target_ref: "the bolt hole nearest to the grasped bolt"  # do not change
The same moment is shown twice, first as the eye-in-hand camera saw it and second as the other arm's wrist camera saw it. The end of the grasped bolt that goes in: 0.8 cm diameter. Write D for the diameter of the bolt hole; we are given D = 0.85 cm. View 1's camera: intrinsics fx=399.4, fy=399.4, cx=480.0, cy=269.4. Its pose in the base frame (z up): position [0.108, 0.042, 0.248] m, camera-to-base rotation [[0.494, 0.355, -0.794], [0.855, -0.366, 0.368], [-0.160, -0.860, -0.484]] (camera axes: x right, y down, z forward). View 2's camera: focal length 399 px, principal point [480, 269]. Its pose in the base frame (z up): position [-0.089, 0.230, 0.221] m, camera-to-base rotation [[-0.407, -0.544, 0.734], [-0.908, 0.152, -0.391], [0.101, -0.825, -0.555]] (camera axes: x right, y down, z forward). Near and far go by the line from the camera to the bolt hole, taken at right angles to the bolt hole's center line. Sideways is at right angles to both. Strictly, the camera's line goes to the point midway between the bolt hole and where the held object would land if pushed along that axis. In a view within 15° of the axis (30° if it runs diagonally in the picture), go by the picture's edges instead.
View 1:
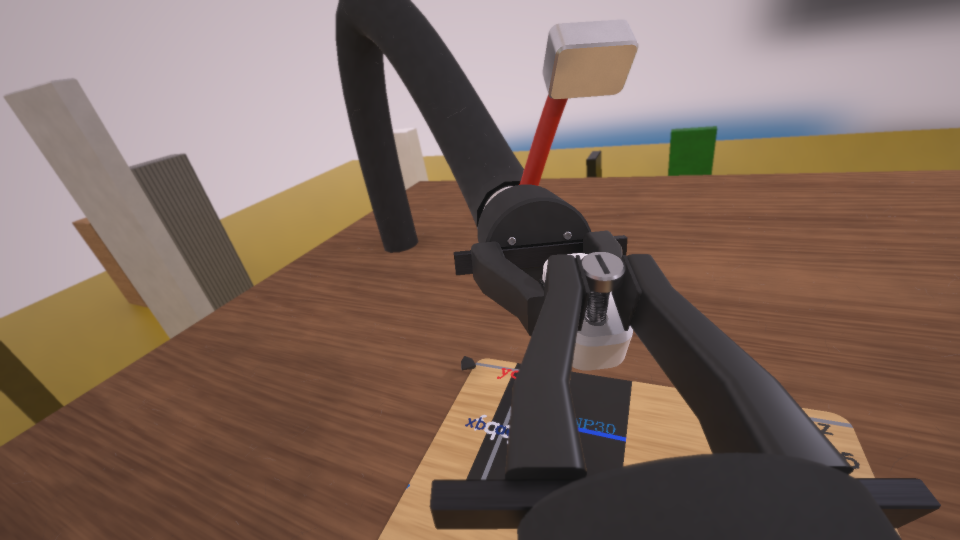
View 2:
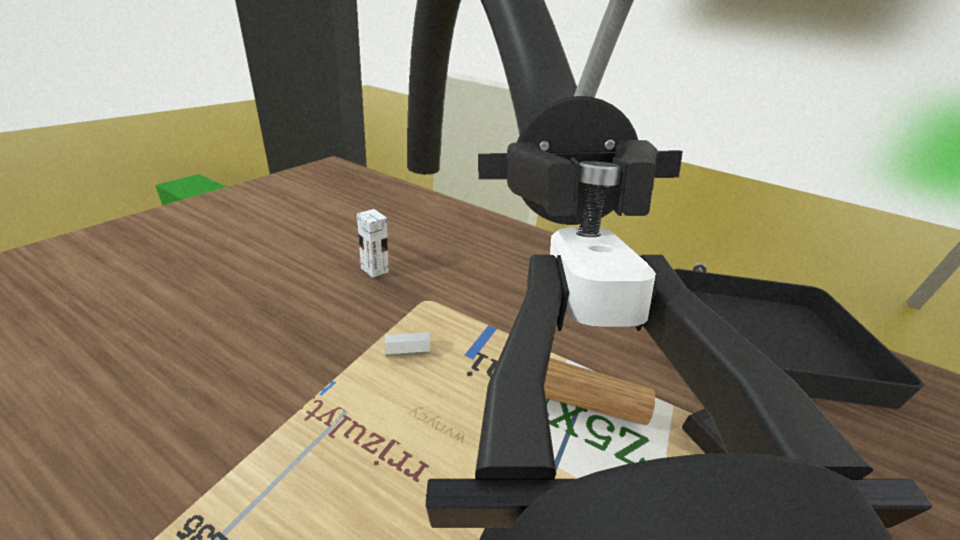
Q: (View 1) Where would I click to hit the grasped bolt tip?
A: [595, 315]
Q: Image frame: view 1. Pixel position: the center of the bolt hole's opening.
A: [595, 316]
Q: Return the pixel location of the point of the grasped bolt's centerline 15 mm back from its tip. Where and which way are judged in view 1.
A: [599, 287]
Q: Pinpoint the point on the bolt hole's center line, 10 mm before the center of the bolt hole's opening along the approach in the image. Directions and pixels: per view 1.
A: [599, 298]
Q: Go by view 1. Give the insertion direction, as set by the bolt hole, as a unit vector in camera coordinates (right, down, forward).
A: [0.04, 0.75, 0.66]
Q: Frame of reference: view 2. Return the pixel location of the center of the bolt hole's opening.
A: [588, 234]
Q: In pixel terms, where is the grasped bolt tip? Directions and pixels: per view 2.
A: [588, 233]
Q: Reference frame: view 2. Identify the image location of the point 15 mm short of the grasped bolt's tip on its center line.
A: [595, 194]
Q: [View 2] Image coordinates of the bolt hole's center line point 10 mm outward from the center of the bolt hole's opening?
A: [590, 208]
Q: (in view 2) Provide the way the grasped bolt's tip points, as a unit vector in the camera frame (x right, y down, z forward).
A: [-0.06, 0.92, 0.38]
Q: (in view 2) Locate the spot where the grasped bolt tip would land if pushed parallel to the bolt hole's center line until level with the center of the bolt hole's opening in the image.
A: [588, 234]
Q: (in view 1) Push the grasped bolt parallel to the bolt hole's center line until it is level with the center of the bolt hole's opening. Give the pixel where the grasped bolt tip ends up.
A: [595, 316]
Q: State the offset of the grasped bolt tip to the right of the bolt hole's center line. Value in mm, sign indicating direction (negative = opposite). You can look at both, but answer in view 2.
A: 0.0
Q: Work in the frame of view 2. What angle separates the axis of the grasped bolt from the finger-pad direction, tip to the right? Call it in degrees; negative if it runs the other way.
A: -5.0
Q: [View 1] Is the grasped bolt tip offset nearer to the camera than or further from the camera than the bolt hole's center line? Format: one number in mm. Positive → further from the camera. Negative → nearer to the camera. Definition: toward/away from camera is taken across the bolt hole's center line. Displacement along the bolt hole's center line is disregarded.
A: 0.1
